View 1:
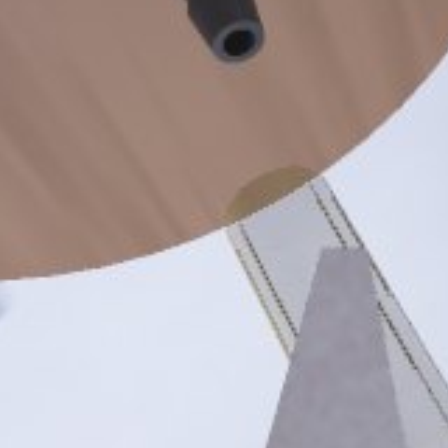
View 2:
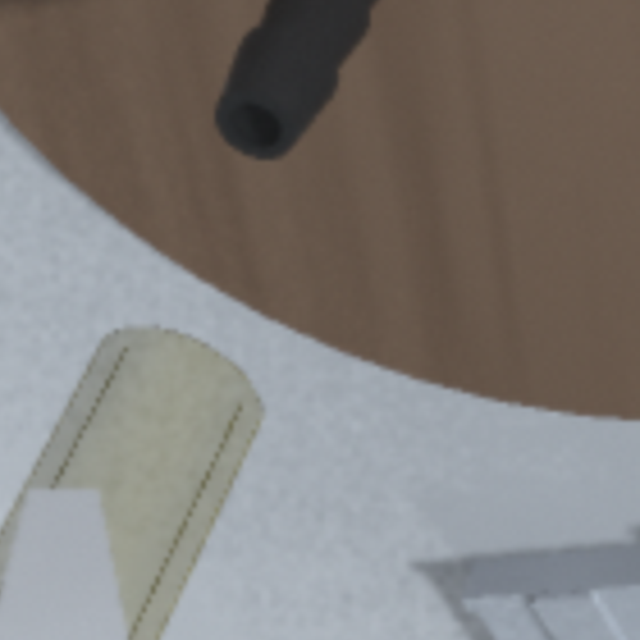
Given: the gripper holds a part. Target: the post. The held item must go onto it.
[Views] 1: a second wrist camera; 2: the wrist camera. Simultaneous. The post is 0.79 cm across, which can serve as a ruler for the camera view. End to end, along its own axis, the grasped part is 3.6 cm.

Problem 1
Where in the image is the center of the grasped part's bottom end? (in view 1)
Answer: [278, 210]

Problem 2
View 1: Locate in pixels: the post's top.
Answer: [239, 42]

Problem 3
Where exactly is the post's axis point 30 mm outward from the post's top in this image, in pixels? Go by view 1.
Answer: [335, 239]

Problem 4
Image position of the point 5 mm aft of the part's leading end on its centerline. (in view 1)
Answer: [295, 242]

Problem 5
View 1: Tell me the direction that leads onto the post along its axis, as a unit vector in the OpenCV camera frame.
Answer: [-0.38, -0.70, 0.61]

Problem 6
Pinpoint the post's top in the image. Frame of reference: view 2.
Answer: [255, 125]

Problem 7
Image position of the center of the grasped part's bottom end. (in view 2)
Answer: [180, 382]

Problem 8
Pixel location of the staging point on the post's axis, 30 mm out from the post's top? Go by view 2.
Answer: [87, 425]

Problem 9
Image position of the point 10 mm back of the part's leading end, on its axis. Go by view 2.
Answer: [117, 509]

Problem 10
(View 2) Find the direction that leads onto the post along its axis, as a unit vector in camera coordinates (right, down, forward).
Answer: [0.38, -0.69, 0.62]

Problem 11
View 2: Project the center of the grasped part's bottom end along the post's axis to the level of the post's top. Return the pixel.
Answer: [308, 140]

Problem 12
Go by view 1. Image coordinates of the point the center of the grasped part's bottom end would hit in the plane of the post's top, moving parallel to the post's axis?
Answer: [204, 51]

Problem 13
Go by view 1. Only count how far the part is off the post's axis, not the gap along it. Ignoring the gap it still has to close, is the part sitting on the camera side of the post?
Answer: Yes

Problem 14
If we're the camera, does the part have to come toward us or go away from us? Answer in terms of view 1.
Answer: away from us

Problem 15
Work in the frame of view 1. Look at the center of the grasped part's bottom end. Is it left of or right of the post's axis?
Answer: left

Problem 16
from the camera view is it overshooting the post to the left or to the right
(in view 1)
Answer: to the left

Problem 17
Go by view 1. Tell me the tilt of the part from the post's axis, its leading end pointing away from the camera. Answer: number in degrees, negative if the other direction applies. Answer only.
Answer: 7

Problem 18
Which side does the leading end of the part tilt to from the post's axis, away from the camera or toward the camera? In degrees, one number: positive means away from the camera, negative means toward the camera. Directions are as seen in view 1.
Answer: 7
